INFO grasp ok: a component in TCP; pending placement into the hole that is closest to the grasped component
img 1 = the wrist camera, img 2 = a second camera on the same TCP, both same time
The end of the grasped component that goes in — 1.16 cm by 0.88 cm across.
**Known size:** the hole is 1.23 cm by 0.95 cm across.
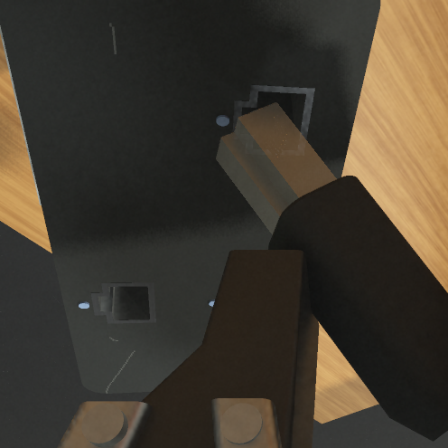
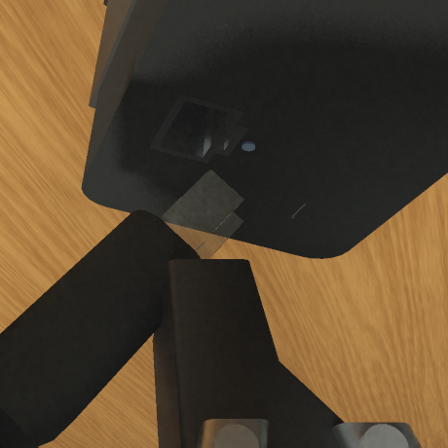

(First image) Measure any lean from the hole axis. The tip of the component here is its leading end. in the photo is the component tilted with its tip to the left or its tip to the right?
left
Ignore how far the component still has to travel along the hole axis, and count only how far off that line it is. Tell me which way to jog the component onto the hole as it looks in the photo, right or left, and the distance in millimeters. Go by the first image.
Right, 4.5 millimeters
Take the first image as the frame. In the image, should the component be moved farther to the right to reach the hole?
Yes
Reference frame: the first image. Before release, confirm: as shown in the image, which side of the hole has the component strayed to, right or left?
Left
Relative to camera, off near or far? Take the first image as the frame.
Near
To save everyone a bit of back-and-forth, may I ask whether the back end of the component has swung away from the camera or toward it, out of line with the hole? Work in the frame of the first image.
Away
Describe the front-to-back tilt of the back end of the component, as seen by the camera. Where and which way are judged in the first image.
Leaning away from the camera
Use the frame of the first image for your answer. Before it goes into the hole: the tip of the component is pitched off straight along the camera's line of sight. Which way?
Toward the lens
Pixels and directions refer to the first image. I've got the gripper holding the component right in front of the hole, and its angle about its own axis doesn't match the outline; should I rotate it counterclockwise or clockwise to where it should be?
Rotate it 4° counterclockwise.
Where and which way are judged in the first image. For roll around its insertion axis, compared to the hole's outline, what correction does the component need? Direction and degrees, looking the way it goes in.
Counterclockwise 4°
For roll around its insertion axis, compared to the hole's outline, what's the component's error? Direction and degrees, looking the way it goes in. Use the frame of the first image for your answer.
Clockwise 4°
